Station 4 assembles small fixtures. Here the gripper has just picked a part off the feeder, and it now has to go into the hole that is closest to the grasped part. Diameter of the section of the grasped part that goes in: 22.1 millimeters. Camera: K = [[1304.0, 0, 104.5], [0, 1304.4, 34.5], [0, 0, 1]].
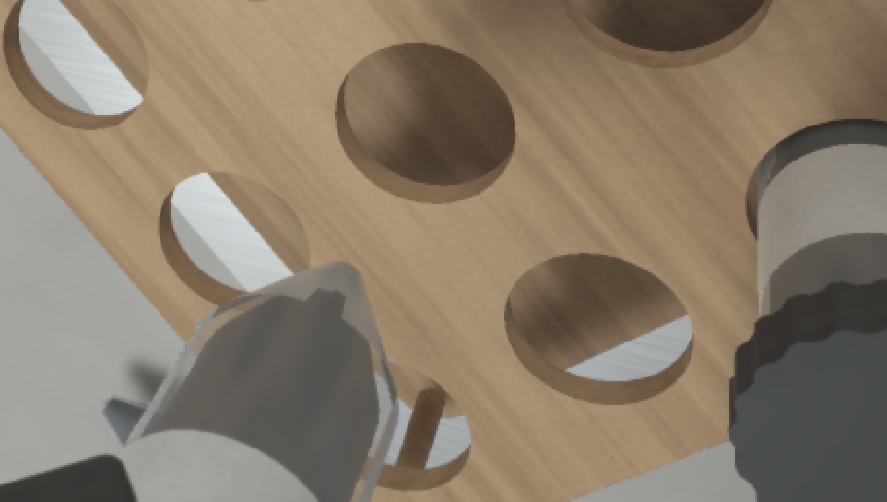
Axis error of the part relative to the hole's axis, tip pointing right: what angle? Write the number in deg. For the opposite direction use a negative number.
0
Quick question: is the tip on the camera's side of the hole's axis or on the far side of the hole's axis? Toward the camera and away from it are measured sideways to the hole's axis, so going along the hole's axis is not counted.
Far side
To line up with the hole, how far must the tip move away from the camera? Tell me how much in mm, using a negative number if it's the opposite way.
-1
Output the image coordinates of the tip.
(340, 281)
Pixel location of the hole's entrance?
(422, 125)
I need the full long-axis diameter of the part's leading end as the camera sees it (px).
50
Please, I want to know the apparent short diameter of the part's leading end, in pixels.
39
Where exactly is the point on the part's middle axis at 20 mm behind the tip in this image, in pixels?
(289, 388)
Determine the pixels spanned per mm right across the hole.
7.5
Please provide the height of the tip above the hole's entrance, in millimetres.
39
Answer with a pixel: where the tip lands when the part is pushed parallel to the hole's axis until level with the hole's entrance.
(413, 127)
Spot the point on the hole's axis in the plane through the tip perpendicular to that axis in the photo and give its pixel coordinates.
(351, 279)
